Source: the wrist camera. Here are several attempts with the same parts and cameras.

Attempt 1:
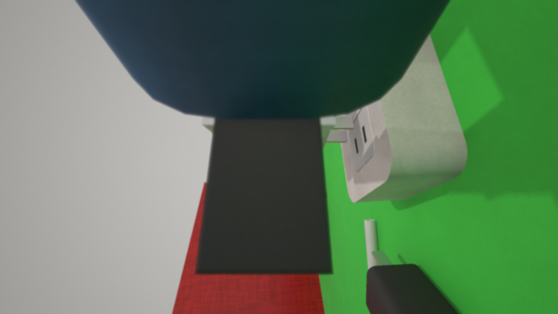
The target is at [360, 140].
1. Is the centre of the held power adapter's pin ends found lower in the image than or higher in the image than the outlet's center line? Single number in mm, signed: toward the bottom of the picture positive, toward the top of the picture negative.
-5
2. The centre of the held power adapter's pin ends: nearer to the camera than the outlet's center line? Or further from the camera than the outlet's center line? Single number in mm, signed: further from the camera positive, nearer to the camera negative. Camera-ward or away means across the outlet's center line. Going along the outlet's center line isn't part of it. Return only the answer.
6
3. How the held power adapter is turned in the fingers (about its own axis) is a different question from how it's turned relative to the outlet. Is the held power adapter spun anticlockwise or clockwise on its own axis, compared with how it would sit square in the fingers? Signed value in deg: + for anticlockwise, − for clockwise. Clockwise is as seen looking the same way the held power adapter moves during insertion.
0.0
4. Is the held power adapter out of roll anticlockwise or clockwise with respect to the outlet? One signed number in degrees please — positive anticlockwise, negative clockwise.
4.6

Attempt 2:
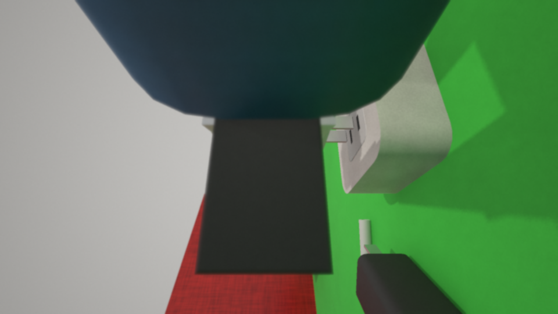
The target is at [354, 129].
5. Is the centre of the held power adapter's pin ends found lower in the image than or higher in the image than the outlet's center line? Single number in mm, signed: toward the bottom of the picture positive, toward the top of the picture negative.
0
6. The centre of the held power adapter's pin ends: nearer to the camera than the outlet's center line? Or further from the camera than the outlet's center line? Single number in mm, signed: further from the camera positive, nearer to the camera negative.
0
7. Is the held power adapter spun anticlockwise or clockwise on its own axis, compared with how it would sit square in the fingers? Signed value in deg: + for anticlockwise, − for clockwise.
0.0
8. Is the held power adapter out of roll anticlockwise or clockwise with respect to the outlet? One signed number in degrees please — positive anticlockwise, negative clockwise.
0.0

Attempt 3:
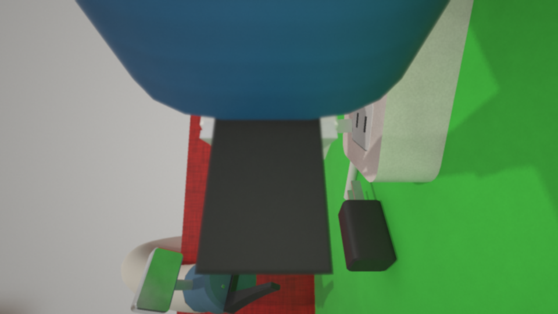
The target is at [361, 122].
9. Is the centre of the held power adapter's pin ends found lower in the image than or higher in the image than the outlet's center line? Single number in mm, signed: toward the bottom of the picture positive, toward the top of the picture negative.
2
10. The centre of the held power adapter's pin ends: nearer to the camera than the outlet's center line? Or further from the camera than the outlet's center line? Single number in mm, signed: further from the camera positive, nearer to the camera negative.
0
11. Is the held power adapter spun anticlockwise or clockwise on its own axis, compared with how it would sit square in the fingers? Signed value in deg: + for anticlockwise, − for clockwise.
-28.7
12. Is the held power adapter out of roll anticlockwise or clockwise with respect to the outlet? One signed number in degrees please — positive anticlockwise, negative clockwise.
13.3

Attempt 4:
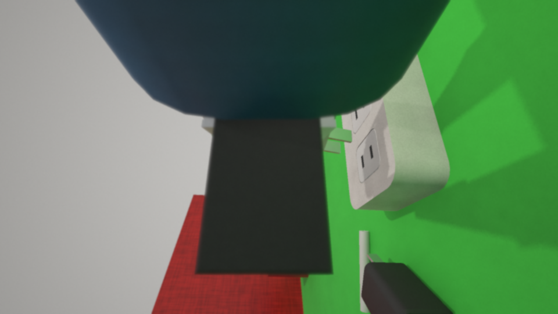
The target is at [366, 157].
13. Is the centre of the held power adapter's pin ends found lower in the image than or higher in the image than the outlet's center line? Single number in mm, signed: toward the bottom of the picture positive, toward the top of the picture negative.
-7
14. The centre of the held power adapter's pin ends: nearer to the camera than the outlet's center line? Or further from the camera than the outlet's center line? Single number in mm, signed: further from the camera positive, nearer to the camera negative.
-15
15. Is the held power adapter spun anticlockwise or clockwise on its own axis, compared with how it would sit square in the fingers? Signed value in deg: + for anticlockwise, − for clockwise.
-0.4
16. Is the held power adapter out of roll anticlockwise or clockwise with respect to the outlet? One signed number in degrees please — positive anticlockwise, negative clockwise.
-0.5

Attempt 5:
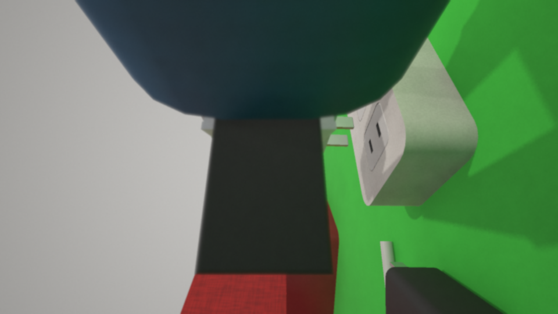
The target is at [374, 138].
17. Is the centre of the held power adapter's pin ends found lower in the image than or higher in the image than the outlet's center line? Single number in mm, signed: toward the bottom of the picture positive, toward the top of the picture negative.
-3
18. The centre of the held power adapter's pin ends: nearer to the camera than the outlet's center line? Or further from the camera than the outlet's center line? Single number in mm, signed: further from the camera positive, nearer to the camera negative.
-3
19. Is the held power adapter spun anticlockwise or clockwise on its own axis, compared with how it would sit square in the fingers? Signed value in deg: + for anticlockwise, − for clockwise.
10.3
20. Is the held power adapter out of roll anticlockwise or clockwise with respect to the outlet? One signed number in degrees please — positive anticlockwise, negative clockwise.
0.7

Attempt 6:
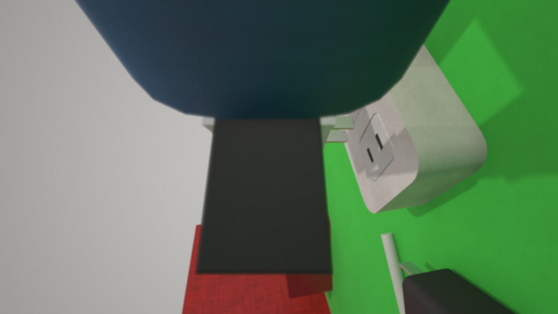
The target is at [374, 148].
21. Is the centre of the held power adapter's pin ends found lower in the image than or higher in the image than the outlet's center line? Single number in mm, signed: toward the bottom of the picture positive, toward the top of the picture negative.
-11
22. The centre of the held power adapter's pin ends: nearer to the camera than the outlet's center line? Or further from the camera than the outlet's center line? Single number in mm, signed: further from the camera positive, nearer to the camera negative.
4
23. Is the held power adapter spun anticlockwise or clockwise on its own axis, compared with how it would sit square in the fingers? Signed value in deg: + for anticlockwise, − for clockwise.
-0.1
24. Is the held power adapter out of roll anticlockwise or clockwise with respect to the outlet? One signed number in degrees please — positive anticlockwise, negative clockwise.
-3.3
